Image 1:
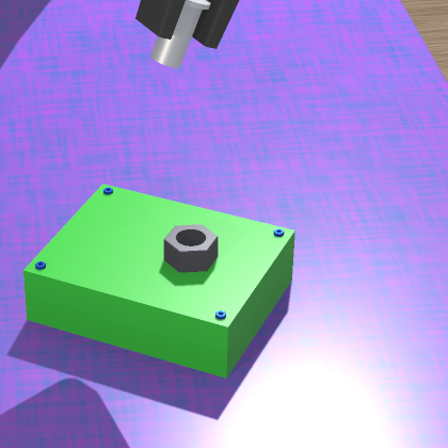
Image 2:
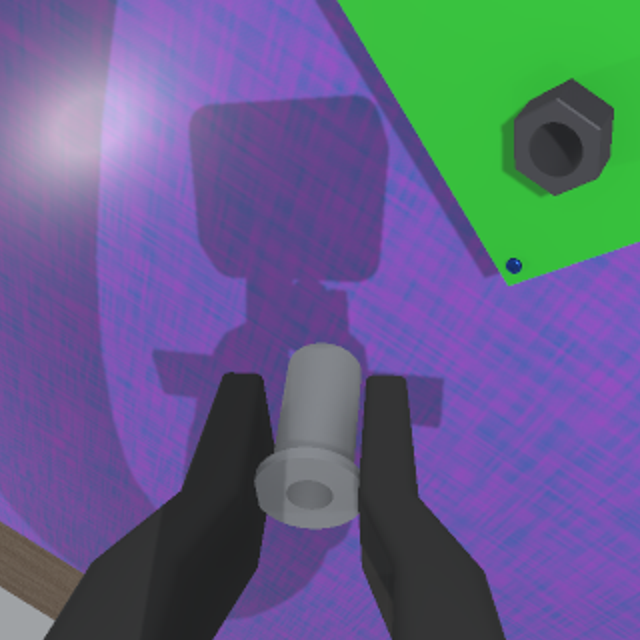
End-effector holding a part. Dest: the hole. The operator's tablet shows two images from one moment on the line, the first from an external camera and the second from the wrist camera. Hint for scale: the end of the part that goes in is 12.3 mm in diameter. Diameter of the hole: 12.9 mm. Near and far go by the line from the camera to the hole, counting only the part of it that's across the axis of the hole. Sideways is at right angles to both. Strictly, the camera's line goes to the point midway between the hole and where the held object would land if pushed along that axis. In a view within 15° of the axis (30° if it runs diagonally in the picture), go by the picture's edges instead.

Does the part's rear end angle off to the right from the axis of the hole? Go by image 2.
Yes

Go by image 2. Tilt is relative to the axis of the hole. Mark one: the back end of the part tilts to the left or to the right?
right
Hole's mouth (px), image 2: (555, 150)
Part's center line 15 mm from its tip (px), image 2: (316, 436)
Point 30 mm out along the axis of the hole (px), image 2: (509, 217)
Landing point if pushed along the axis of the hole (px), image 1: (165, 245)
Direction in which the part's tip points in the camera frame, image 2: [0.01, -0.76, 0.65]
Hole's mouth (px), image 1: (190, 237)
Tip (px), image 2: (324, 371)

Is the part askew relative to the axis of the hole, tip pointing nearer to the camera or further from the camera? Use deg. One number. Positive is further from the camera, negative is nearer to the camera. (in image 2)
13

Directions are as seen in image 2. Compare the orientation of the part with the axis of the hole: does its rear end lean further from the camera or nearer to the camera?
Nearer
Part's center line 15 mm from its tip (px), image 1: (179, 25)
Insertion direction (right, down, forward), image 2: [0.42, -0.70, 0.59]
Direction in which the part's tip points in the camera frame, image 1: [-0.32, 0.87, 0.38]
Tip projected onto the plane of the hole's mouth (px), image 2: (505, 138)
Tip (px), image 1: (165, 61)
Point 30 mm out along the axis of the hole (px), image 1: (191, 177)

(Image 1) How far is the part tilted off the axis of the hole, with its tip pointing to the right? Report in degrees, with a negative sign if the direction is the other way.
-20

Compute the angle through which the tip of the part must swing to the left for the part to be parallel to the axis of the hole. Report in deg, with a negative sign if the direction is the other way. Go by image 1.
-20
